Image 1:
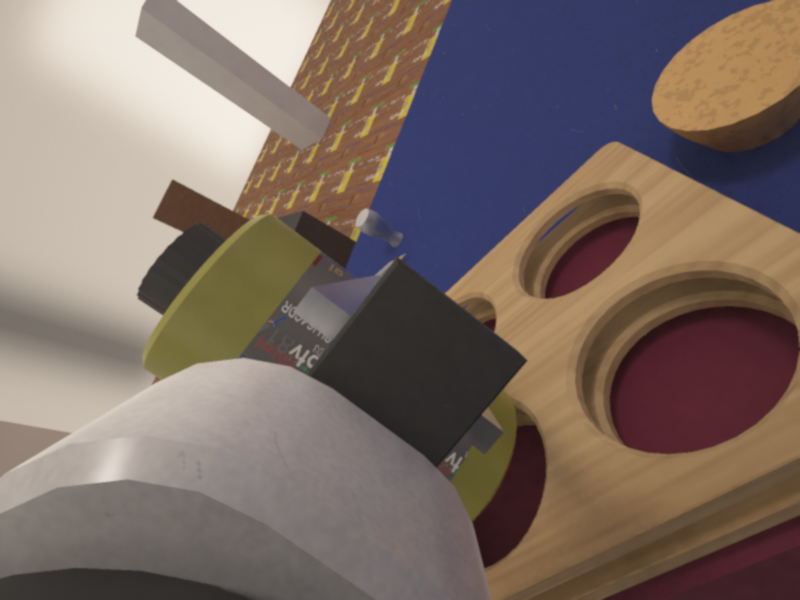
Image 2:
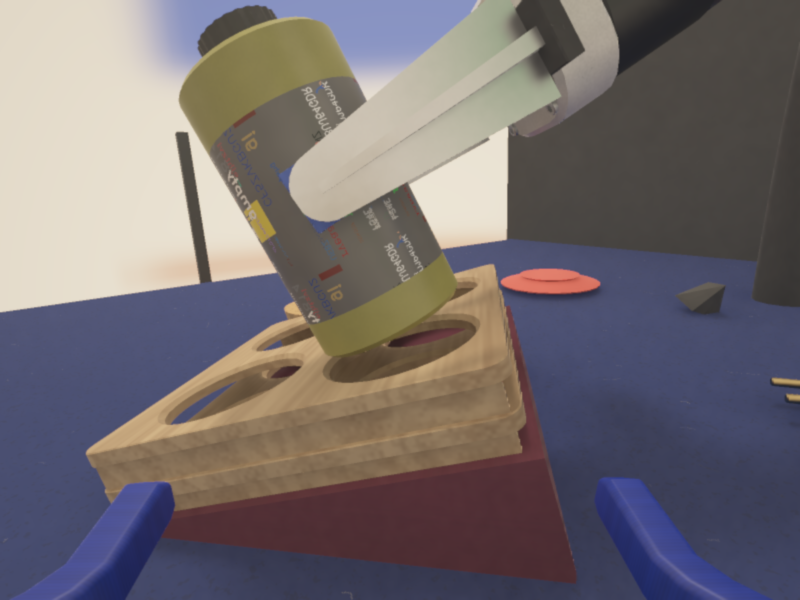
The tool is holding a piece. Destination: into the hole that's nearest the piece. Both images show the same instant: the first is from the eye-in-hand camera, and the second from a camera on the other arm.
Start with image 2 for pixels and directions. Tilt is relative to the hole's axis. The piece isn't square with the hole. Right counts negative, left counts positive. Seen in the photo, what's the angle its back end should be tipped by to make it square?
-10°
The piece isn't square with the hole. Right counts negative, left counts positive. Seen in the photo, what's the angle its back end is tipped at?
10°
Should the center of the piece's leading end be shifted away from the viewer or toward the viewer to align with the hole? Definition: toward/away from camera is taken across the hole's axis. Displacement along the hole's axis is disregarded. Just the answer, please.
toward
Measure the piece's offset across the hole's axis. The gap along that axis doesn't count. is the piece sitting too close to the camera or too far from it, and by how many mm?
too far from the camera, 2.6 mm
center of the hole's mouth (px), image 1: (473, 475)
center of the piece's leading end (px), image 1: (459, 459)
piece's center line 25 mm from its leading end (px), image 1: (403, 420)
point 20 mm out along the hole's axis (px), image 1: (432, 452)
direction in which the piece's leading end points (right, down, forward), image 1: [0.78, 0.60, 0.20]
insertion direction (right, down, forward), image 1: [0.76, 0.54, 0.36]
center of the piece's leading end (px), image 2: (392, 319)
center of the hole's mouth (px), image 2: (400, 343)
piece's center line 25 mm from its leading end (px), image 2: (361, 261)
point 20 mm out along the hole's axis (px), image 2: (384, 294)
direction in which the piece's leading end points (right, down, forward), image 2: [0.46, 0.87, 0.19]
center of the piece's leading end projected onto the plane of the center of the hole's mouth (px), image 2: (400, 341)
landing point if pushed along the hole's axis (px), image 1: (478, 470)
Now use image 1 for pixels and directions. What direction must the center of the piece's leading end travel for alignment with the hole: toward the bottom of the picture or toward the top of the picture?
down
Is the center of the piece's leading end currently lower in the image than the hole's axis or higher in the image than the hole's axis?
higher
